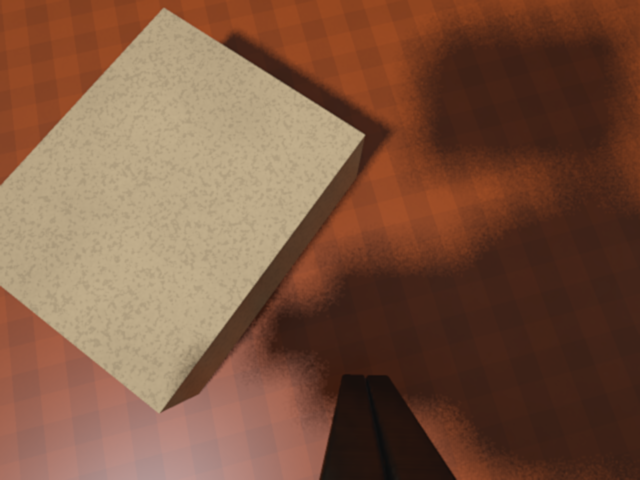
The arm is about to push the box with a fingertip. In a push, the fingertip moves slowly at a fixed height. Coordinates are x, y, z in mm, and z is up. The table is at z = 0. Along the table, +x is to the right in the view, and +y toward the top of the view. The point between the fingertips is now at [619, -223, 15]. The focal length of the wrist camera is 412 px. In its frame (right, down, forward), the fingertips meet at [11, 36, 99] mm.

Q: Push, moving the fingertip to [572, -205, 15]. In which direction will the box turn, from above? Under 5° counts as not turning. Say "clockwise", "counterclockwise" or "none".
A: clockwise
